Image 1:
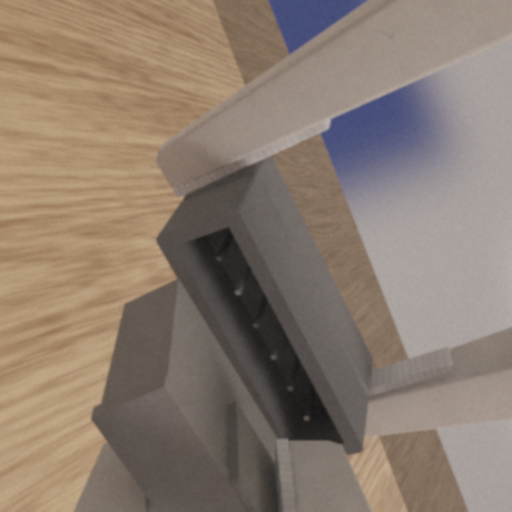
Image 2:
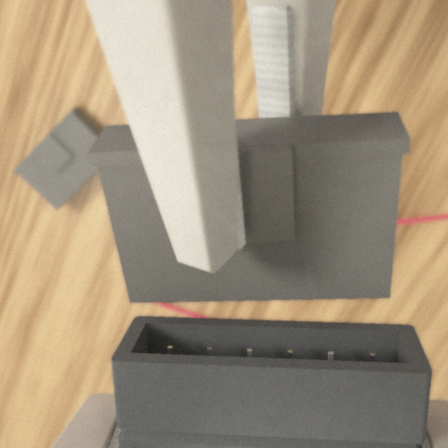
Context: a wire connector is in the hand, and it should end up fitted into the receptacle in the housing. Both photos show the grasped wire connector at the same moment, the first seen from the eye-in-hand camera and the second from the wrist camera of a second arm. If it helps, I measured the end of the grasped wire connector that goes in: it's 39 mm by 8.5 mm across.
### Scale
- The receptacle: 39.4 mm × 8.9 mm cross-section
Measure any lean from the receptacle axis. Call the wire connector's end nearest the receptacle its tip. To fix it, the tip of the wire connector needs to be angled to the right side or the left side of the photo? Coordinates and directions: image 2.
It needs to be angled to the left side.
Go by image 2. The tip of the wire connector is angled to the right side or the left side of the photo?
It is angled to the right side.
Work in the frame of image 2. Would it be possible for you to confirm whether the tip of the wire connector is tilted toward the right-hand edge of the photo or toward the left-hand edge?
It is tilted toward the right-hand edge.
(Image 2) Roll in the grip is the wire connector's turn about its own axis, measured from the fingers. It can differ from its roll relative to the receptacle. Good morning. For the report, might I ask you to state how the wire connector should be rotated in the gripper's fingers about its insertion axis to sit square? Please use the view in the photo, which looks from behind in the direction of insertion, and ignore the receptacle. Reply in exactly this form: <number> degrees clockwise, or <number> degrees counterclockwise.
27.5 degrees clockwise
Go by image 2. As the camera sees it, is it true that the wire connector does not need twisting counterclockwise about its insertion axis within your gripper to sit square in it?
Yes
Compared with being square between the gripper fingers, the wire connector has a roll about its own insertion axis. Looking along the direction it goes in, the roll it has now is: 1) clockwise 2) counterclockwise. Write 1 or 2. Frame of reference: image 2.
2
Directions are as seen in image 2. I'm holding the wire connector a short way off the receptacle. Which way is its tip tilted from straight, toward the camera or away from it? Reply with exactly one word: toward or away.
away
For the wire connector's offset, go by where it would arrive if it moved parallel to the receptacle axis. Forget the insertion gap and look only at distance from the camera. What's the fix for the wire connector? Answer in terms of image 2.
Move it toward the camera.
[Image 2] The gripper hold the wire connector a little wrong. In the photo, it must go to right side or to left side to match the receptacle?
Right side
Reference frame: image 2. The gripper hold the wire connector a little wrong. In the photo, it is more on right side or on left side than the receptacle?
Left side
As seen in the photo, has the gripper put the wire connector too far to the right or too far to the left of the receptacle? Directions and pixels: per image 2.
It has put it too far to the left.
